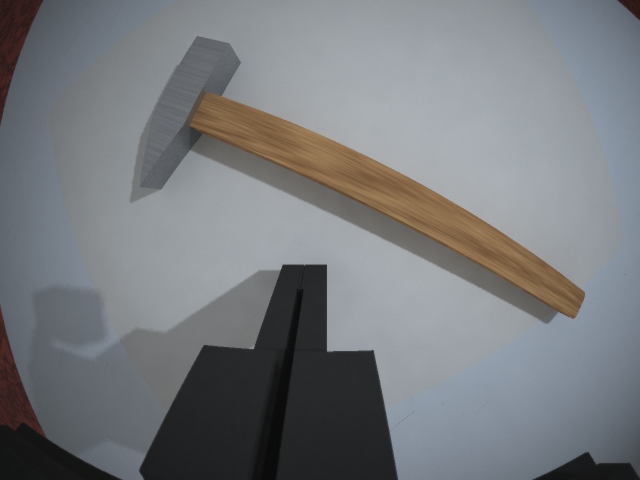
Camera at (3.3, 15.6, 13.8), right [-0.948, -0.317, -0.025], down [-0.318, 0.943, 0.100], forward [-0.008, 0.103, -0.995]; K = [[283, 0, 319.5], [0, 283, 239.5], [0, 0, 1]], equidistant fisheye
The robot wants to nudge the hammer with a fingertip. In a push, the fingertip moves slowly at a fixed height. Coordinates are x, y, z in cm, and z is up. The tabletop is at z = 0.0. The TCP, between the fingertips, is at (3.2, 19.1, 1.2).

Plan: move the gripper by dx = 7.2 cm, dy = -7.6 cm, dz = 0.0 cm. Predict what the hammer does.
It slides, and turns counterclockwise by about 25° (seen from above).
